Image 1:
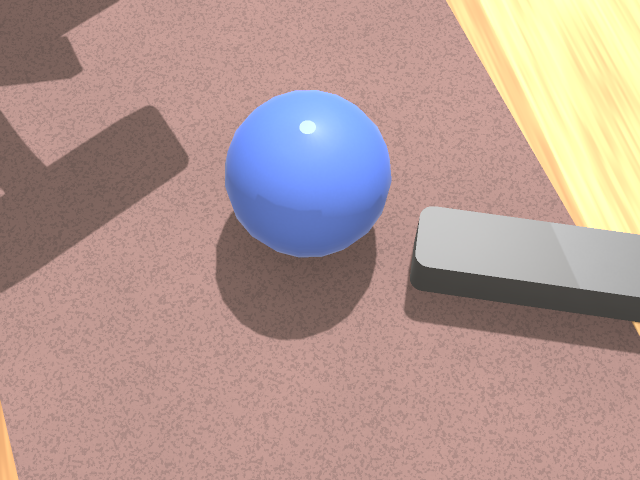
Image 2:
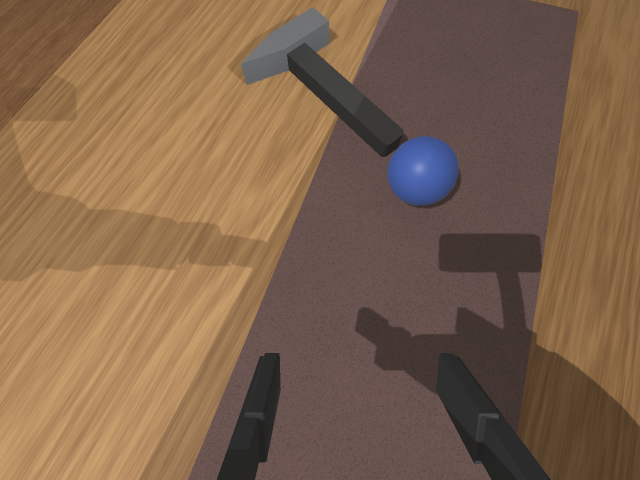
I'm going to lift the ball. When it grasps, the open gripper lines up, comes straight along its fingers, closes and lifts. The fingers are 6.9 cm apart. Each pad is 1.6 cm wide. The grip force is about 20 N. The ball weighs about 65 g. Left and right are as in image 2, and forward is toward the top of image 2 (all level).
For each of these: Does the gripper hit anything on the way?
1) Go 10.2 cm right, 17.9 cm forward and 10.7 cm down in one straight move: Yes
